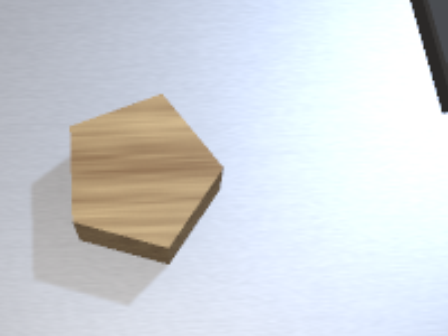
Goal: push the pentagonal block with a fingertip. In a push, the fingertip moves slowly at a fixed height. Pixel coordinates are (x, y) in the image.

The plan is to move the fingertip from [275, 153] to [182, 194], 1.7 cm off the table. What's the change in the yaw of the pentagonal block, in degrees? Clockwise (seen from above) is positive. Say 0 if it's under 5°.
23
